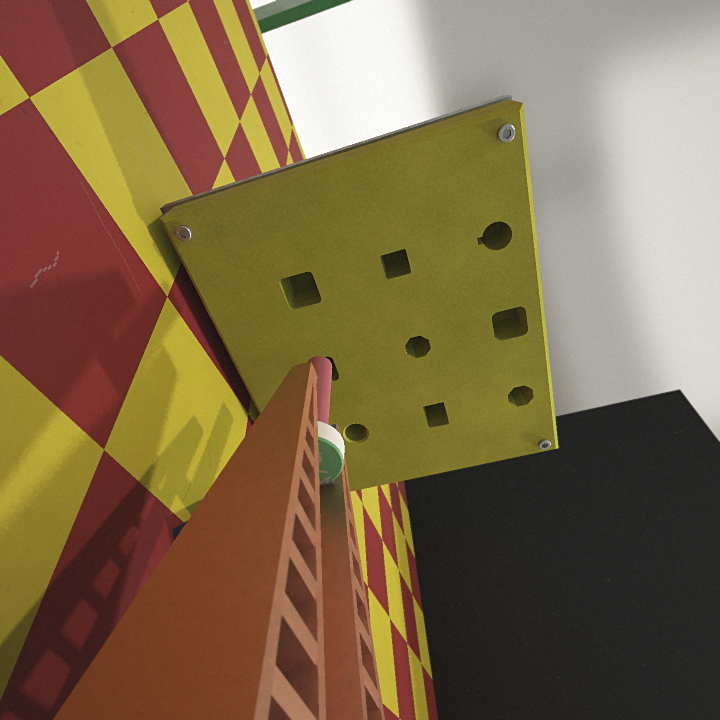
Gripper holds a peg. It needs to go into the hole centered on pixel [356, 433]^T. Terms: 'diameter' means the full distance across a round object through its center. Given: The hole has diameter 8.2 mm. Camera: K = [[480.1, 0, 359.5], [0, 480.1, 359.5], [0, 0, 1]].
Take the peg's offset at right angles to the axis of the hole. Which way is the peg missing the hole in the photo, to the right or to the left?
It's missing it to the left.
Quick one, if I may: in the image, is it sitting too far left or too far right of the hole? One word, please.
left
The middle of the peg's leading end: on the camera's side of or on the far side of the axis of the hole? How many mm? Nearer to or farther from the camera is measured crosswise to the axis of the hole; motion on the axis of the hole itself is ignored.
35.8 mm to the camera's side
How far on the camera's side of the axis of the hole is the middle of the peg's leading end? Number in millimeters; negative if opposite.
35.8
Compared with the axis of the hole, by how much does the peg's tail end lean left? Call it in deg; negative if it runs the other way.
-1
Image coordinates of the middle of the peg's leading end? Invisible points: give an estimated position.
[319, 365]
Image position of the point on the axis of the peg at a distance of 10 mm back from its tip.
[317, 384]
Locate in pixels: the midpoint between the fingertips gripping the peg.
[318, 402]
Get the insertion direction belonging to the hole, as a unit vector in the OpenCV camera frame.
[0.00, -0.53, 0.85]
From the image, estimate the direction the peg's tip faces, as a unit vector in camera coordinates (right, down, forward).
[-0.01, -0.54, 0.84]
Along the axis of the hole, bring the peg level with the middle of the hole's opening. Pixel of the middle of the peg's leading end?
[321, 347]
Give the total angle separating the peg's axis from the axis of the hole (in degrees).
1
